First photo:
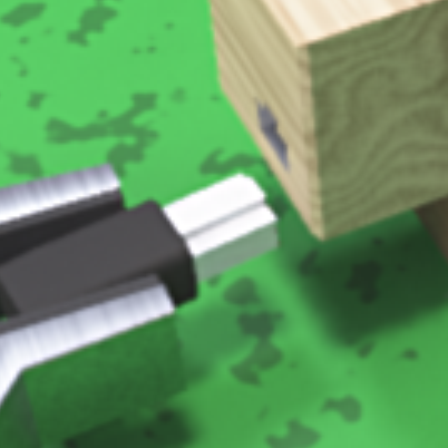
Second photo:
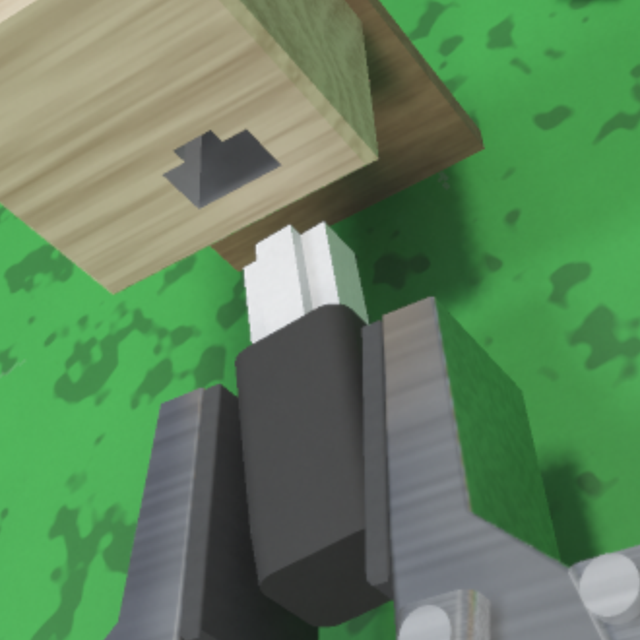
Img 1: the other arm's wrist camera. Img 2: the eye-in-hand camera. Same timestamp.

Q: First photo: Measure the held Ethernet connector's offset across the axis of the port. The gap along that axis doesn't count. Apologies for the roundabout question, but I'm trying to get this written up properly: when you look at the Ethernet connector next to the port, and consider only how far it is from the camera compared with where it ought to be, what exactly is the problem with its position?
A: It's too far from the camera
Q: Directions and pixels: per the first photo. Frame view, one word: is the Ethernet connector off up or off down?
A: down
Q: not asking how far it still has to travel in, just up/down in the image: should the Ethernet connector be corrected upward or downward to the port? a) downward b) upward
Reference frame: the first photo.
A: b
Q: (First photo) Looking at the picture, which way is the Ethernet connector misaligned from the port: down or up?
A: Down
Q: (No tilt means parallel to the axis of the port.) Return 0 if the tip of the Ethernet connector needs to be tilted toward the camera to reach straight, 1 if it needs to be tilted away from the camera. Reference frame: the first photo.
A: 0
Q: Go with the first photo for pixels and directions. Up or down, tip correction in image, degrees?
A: Down 4°
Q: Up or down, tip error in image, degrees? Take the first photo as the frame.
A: Up 4°
